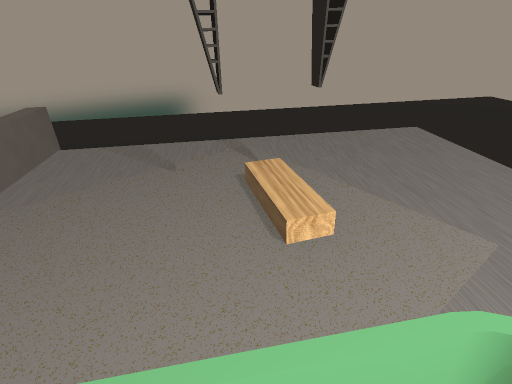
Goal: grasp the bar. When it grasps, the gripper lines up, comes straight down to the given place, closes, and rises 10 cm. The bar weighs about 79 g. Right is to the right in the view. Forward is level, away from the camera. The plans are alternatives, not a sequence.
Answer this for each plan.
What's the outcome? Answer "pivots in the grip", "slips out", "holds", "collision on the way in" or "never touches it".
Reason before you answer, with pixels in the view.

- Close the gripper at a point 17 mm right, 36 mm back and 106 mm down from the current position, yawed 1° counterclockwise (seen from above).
Open fingertips: (244, 214) and (331, 200)
Their height above the table: 3 mm
Way in: clear.
The fingers overlap it by 20 mm from their tips.
Width at the pads: 44 mm
Once gripped, the pads press on it head-on.
Weight: about 79 g
Center of mass: (282, 193), 14 mm horizontally from the middle of where it's gripped
The pads can hold that.
Answer: holds

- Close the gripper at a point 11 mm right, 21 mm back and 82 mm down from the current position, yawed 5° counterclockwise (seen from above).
Open fingertips: (238, 185) and (322, 171)
Their height above the table: 27 mm
Way in: clear.
Between the pads: nothing. They close 4 mm short of it.
Answer: never touches it

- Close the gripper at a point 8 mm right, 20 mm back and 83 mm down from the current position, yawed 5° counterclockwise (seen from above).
Open fingertips: (235, 186) and (319, 172)
Their height above the table: 26 mm
Way in: clear.
Between the pads: nothing. They close 3 mm short of it.
Answer: never touches it
